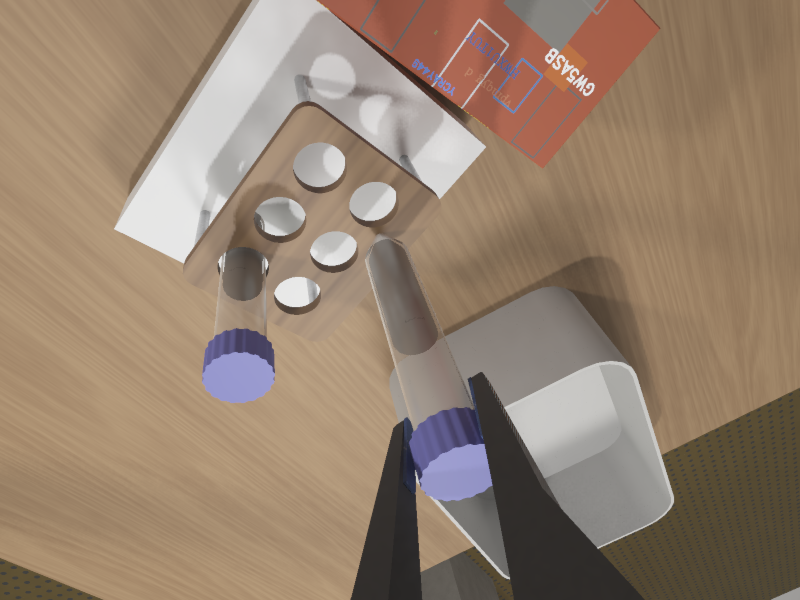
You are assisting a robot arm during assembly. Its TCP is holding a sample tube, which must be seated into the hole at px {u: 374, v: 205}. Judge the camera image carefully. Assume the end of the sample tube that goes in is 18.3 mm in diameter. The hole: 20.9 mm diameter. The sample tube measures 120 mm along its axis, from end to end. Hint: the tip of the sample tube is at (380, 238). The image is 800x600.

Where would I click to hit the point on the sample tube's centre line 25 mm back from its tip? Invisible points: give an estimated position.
(391, 270)
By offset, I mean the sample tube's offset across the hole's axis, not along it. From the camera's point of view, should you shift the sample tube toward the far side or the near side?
The near side
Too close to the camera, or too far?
Too far.
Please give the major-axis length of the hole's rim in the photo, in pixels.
50
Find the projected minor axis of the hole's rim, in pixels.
45
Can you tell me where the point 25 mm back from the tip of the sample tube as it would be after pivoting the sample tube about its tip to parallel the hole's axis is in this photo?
(391, 269)
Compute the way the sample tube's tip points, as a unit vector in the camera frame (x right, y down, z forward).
[-0.20, -0.57, 0.79]
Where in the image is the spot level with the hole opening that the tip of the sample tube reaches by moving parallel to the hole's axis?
(379, 235)
